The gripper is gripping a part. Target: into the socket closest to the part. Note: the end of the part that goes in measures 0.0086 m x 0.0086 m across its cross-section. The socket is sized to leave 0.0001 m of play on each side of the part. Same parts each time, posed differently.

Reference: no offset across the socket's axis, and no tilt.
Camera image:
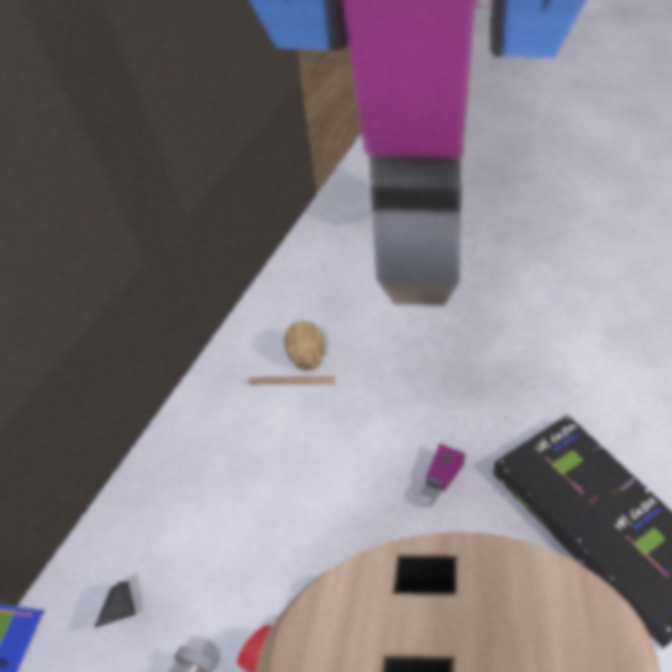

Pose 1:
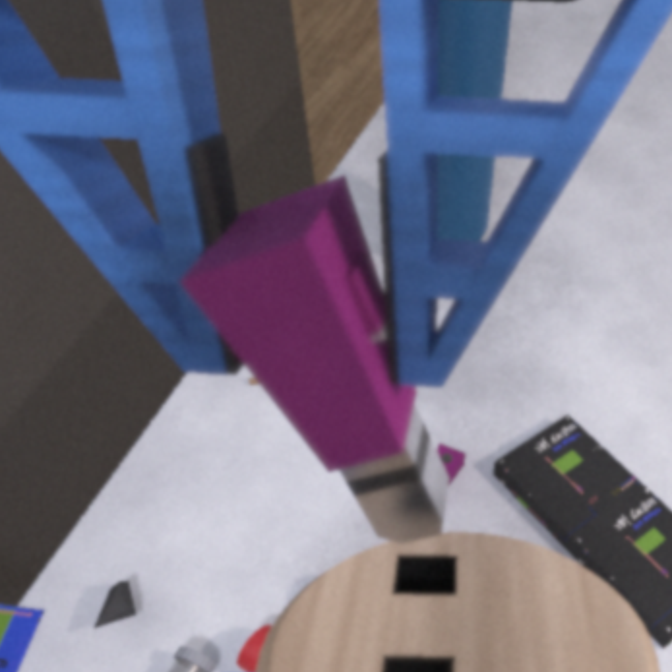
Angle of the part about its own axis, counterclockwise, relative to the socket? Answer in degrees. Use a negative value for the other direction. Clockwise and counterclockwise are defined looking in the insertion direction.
-4
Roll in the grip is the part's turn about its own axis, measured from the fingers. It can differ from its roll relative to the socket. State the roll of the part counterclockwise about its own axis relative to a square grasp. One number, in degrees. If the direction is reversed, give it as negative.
1
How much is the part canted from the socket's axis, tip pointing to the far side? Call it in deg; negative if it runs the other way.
2
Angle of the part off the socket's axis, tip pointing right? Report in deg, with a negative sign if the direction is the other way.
21
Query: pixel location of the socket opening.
(426, 574)
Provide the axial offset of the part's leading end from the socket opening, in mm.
11.9

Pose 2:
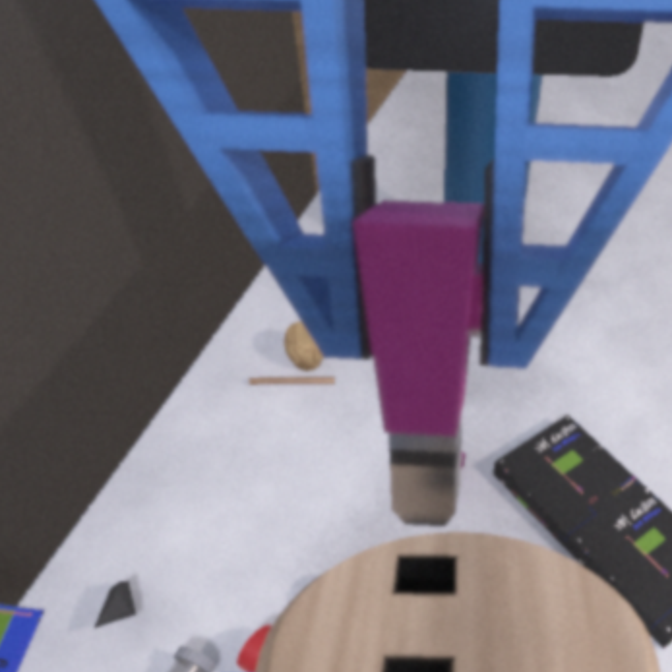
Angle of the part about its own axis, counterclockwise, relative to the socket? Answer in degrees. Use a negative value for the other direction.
-4
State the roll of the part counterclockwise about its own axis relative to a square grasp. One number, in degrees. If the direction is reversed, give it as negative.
1
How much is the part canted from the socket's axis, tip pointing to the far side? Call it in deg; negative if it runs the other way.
-6
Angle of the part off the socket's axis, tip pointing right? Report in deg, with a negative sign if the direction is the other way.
0
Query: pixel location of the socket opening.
(426, 574)
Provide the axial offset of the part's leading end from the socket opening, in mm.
7.6

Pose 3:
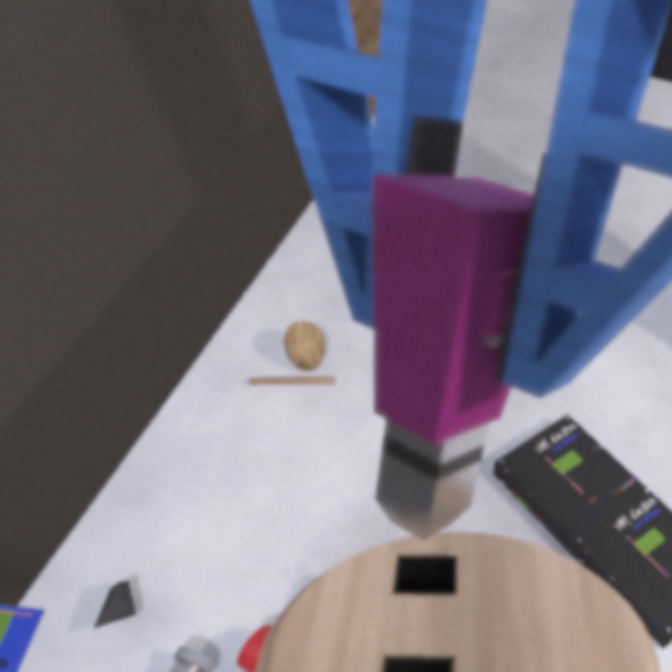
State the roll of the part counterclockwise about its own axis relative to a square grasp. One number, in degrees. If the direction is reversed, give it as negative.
-5
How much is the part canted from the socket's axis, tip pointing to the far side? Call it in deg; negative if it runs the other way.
-3
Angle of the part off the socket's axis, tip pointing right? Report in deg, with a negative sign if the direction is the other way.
-10
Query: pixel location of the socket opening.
(426, 574)
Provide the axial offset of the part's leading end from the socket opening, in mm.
12.3

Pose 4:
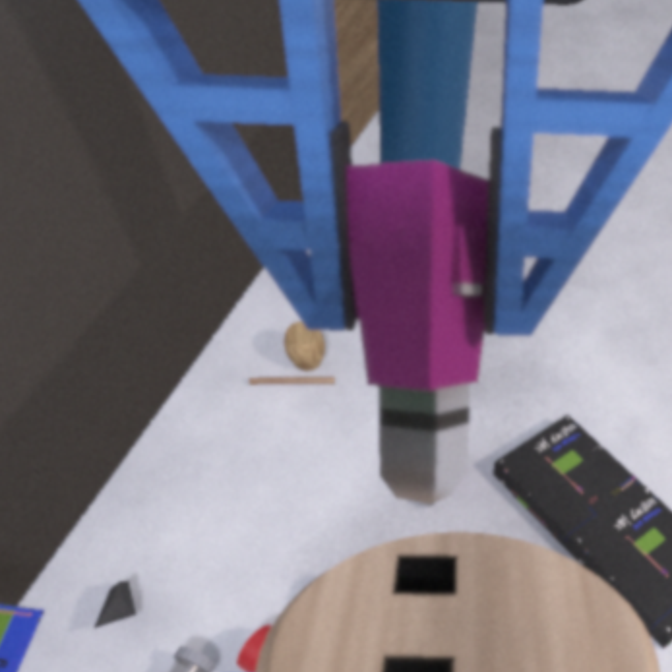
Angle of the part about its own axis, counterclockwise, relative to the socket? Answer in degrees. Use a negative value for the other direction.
-28
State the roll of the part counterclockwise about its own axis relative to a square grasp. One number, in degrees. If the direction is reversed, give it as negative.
-28
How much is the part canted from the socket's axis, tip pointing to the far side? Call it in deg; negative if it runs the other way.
-19
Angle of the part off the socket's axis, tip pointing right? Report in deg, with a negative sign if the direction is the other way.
-1
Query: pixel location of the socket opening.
(426, 574)
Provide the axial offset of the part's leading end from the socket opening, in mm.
11.8

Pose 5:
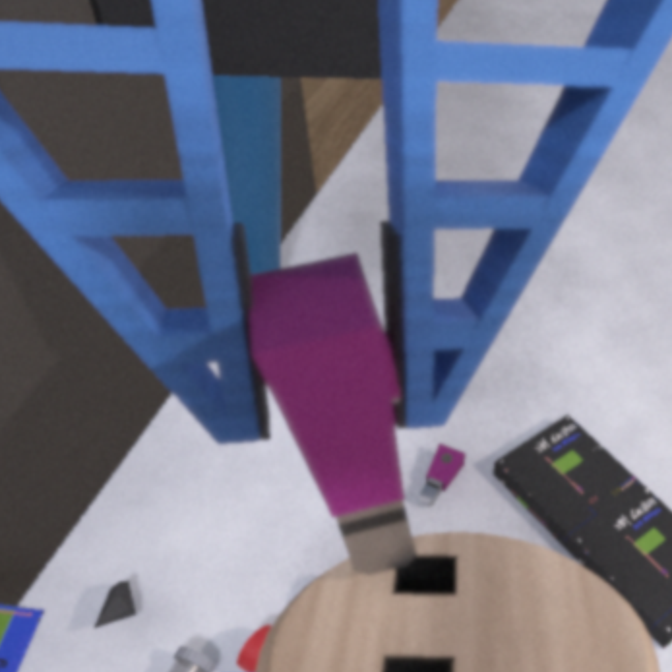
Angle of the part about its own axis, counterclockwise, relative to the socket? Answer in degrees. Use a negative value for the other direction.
14
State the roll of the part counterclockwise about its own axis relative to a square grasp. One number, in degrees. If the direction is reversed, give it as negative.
1
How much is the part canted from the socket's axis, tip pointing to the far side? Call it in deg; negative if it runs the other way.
8
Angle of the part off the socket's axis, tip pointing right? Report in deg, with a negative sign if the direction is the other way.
9
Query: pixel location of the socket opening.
(426, 574)
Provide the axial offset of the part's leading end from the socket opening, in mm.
2.3

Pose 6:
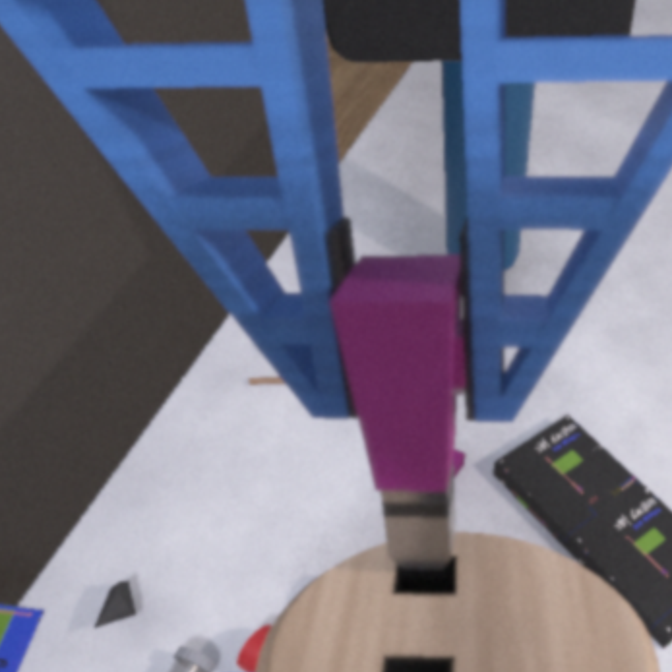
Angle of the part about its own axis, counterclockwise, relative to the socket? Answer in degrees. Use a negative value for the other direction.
-3
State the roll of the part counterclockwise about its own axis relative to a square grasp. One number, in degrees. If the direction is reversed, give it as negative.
2
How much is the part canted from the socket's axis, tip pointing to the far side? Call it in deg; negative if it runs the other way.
-2
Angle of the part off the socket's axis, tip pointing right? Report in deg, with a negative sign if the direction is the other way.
3
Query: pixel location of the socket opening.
(426, 574)
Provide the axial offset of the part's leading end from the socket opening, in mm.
1.7

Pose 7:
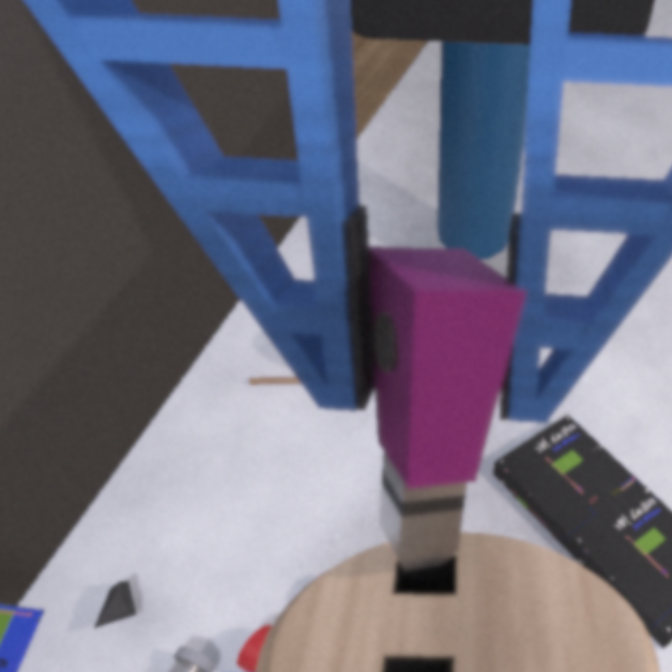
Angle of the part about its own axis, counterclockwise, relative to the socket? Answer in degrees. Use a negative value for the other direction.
23
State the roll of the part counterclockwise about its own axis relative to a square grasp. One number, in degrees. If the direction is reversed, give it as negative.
28
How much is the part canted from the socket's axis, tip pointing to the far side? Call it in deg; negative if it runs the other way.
-3
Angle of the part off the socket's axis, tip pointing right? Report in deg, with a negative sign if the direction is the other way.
-5
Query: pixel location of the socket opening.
(426, 574)
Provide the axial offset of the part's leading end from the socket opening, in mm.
3.0
